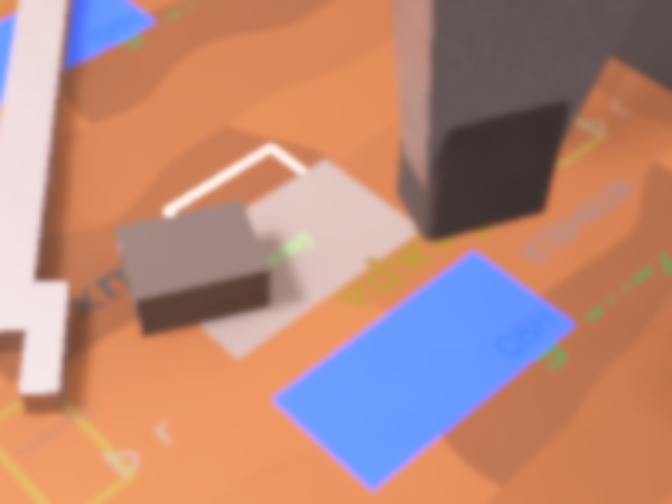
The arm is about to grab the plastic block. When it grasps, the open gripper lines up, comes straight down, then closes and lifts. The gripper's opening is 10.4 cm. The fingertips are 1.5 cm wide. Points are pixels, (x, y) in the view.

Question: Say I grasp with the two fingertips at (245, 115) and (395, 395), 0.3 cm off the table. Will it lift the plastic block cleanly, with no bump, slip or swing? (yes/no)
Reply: no
